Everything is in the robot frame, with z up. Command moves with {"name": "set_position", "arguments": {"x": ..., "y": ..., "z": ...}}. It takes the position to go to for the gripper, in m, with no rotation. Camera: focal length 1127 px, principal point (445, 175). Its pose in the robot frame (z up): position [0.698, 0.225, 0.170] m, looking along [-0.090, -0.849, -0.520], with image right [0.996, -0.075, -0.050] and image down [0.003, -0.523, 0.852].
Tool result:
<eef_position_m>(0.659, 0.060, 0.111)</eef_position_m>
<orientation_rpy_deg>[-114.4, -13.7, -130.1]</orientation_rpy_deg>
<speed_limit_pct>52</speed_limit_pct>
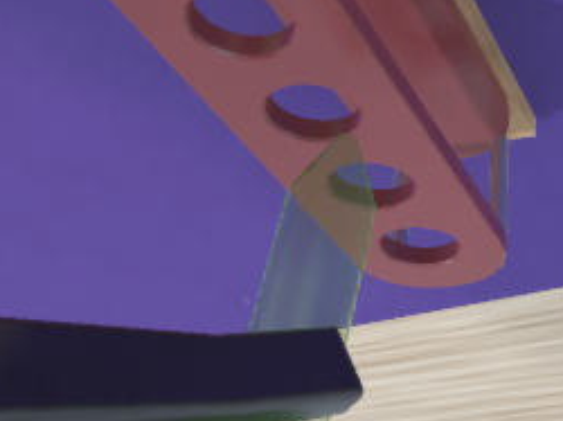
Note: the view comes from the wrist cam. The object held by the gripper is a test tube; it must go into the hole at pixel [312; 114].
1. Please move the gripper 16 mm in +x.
{"name": "set_position", "arguments": {"x": 0.675, "y": 0.060, "z": 0.111}}
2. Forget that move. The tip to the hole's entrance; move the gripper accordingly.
{"name": "set_position", "arguments": {"x": 0.650, "y": 0.054, "z": 0.101}}
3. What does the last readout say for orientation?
[-114.4, -13.7, -130.1]
